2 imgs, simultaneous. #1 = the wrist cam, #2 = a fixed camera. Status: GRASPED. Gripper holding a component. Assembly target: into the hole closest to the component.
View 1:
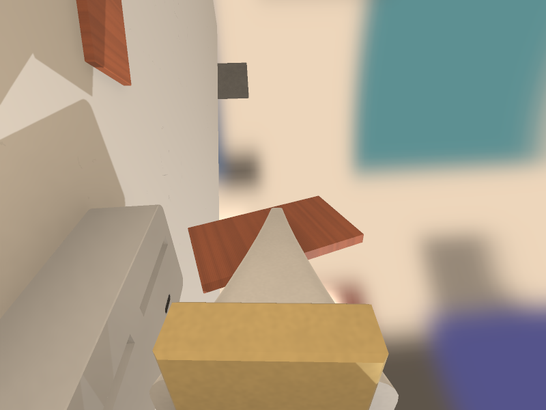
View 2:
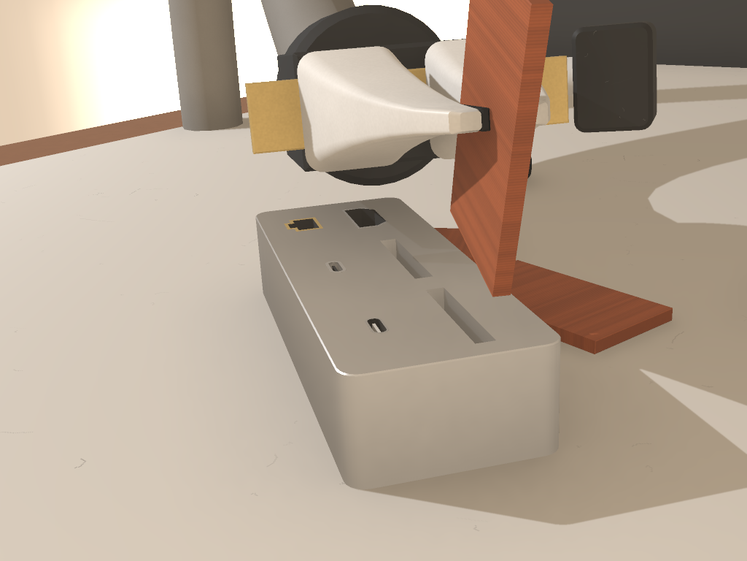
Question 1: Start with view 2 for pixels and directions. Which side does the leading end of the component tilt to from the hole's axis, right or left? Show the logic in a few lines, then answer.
Leading end at (478, 251)
50 mm back along its center line: (501, 49)
If it were straight, that would be at (475, 33)
The difference has a component of 24.8 px right
At about 4.76 px/mm, that's 24.8 / 4.76 = 5.2 mm
Its back end leans asin(5.2 / 50) = 6° that way, so its leading end points left
So: Left

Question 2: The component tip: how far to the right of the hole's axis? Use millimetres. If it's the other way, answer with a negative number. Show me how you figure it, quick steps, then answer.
Leading end at (478, 251), hole at (458, 313)
Gap along the axis ≈ 15.6 mm
Pushed straight in, it lands at (479, 312)
Its miss has a component of 21.0 px right
Scale that way ≈ 4.14 px/mm
Offset = 21.0 / 4.14 = 5.1 mm
So: 5.1

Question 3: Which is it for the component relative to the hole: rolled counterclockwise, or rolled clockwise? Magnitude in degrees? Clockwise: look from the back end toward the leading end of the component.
Clockwise, 3°

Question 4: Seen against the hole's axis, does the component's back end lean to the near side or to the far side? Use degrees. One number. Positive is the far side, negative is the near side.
-16
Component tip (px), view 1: (194, 256)
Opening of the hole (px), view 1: (155, 270)
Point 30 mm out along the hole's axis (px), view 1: (232, 265)
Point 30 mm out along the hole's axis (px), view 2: (455, 193)
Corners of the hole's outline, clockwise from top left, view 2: (425, 290), (443, 287), (496, 340), (475, 343)
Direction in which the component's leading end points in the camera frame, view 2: [-0.03, 0.80, 0.59]
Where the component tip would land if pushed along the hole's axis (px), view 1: (153, 259)

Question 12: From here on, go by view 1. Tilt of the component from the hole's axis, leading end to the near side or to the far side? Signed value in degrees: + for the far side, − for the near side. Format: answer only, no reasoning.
-12

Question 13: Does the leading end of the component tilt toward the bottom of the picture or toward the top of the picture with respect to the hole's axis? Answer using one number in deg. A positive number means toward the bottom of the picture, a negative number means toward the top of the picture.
12

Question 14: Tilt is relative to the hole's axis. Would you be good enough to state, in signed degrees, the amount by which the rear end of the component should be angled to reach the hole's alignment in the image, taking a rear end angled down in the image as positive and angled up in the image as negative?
+12°
